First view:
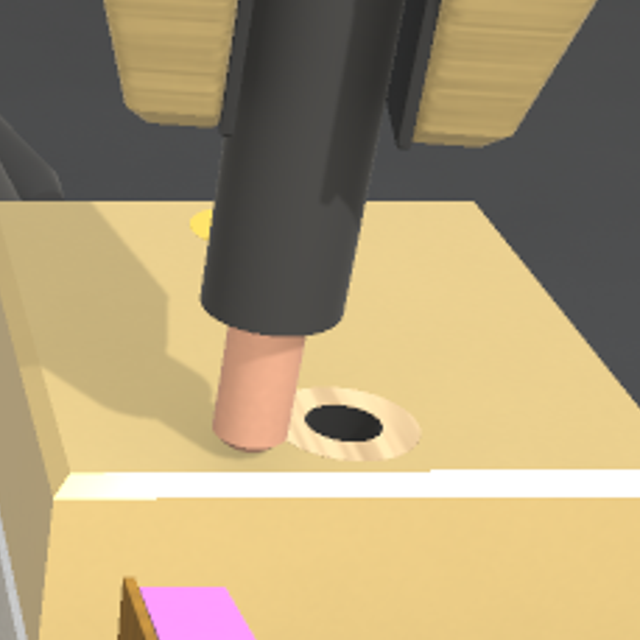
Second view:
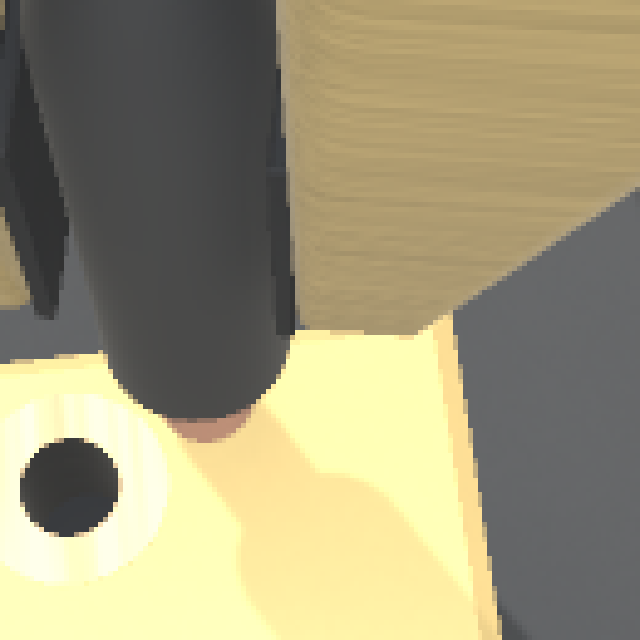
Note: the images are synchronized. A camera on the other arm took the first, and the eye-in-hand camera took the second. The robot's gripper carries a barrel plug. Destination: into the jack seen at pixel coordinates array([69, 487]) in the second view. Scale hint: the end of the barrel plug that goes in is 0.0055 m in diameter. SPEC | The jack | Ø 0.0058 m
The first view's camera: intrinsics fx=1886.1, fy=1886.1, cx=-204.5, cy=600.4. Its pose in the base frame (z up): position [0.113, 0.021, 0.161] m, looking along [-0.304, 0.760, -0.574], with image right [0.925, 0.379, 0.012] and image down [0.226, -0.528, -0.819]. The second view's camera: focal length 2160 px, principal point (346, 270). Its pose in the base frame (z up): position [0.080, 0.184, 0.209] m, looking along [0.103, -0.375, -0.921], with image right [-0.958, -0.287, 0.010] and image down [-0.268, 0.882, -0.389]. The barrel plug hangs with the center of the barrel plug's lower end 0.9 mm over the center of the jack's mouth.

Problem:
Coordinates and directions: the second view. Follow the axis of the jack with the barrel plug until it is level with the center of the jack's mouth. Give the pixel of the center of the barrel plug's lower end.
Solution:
(208, 406)

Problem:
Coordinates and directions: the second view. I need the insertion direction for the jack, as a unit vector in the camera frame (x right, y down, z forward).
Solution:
[-0.01, 0.39, 0.92]

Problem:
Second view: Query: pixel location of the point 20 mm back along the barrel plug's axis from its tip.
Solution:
(187, 266)

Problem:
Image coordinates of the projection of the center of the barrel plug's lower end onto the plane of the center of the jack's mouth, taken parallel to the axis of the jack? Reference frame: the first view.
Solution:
(246, 449)

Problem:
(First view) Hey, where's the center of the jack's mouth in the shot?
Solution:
(343, 423)

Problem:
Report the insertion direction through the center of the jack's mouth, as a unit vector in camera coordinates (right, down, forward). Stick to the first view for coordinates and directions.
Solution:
[-0.01, 0.82, 0.57]

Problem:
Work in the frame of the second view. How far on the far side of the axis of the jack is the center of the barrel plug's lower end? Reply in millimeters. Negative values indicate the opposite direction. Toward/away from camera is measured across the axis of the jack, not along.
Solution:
+2.6

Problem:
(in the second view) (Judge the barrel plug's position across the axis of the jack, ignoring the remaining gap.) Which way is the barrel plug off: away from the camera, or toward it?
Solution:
away

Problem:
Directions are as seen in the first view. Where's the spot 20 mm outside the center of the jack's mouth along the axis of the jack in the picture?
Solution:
(394, 174)

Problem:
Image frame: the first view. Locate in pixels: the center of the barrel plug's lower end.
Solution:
(248, 439)

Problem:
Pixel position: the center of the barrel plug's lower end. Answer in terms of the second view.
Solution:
(207, 401)

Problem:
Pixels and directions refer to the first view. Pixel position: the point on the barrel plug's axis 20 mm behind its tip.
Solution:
(292, 184)

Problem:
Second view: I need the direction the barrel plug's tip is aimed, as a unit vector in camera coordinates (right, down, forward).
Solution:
[-0.01, 0.39, 0.92]

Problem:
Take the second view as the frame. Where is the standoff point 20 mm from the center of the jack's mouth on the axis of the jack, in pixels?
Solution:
(24, 364)

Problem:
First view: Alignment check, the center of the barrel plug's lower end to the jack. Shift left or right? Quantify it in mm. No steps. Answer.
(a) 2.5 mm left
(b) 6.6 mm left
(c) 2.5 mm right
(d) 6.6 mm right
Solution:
d

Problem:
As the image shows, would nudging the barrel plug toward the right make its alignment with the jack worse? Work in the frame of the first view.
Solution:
No
